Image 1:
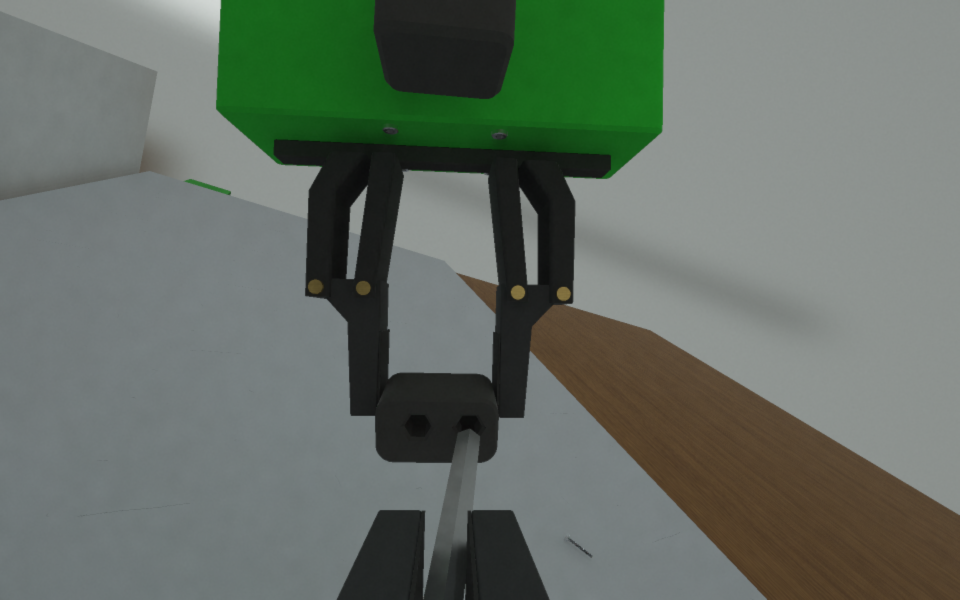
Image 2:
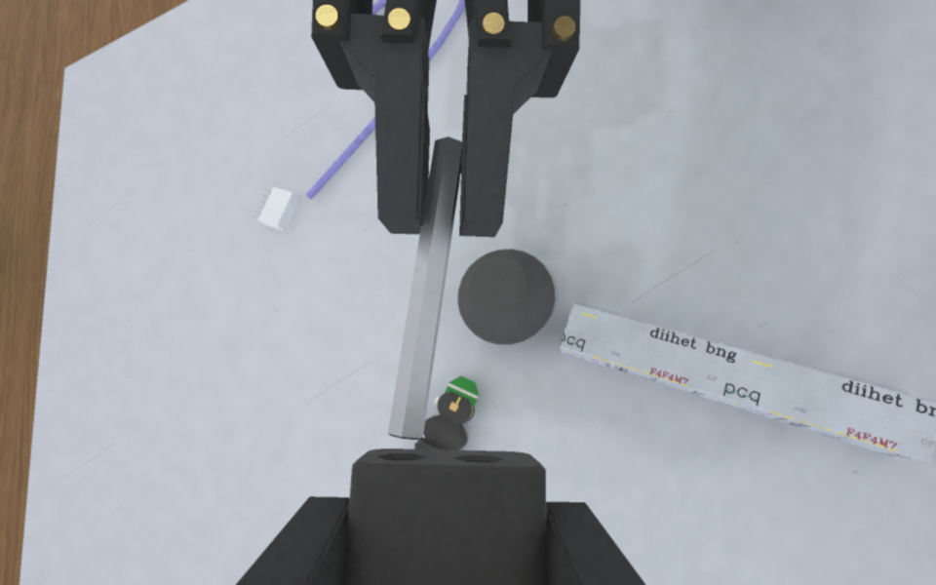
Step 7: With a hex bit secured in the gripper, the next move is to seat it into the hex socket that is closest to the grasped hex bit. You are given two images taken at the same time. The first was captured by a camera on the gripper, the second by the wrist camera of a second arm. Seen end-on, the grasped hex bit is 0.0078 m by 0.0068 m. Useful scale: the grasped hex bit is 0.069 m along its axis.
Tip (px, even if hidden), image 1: (468, 439)
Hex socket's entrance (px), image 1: (468, 427)
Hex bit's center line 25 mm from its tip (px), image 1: (460, 488)
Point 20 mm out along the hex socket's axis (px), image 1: (471, 462)
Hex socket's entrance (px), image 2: (402, 456)
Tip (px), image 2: (405, 437)
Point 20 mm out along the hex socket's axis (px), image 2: (407, 358)
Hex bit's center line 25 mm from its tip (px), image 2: (423, 321)
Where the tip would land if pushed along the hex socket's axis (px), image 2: (404, 455)
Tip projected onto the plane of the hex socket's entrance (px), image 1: (467, 434)
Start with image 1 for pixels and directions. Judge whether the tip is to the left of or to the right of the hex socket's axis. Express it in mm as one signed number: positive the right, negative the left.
0
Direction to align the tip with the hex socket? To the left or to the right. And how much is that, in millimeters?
0 mm
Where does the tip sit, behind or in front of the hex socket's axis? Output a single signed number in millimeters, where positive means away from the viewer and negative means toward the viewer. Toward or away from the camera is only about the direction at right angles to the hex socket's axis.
2
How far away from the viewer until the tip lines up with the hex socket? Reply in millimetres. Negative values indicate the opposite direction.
-2
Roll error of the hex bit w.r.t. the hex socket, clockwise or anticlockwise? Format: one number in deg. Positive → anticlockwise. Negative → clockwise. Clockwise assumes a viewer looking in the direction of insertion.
23
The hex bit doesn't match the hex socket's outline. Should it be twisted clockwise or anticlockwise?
clockwise
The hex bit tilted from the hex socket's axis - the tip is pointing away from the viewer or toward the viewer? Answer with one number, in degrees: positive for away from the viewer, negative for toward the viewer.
1
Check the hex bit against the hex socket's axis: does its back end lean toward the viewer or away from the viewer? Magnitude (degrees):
1 deg toward
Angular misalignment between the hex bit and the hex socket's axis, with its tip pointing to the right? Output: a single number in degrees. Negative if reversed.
6
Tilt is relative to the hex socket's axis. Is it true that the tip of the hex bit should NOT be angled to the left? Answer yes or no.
no
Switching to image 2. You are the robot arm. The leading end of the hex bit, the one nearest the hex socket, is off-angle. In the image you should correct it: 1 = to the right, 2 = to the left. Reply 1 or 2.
1
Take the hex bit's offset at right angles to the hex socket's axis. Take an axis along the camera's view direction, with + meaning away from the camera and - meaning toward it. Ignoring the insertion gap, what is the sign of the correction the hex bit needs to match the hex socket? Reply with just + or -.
-
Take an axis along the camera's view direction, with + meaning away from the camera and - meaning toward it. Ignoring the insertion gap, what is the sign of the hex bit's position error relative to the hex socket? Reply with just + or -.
+
